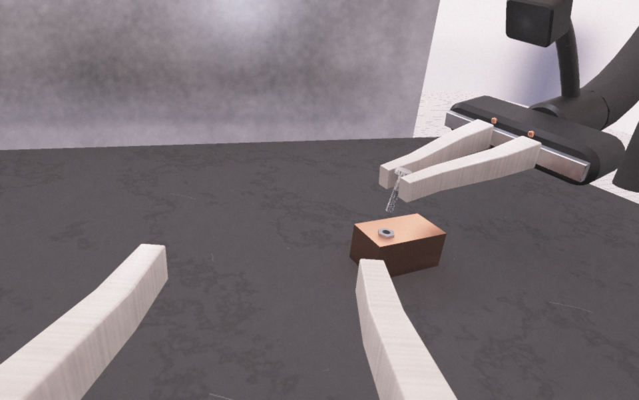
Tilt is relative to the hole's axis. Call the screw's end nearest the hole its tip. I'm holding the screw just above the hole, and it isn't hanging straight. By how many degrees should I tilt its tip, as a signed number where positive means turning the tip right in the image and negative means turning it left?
9°
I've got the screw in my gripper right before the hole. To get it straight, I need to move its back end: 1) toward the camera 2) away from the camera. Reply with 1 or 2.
1
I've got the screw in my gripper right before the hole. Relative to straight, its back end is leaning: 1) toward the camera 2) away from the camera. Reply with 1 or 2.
2
